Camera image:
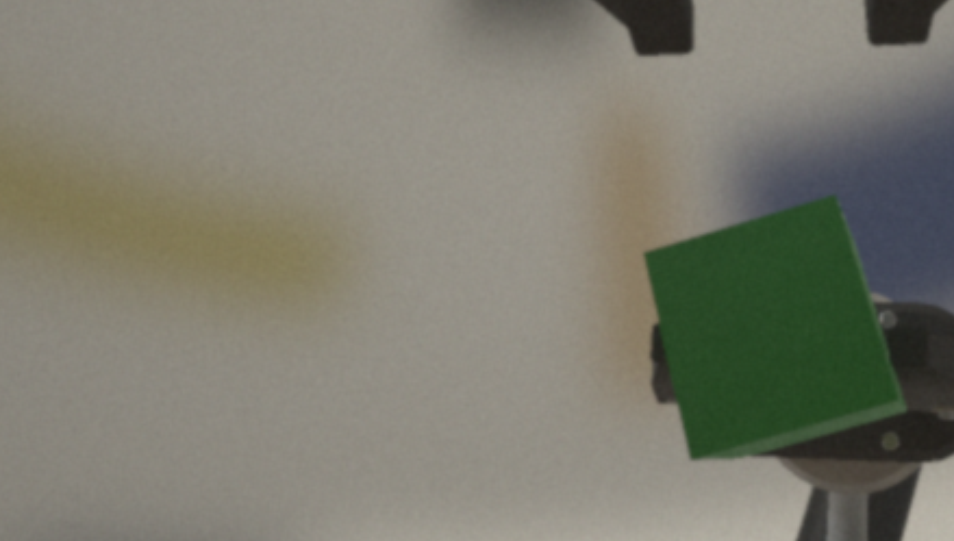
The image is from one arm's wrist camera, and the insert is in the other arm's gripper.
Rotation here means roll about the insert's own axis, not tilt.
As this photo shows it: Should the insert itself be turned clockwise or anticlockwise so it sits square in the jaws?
Clockwise

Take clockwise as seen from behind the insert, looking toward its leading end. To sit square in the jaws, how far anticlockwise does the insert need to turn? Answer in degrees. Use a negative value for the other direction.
17

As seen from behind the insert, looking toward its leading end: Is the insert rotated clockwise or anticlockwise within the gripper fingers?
Clockwise
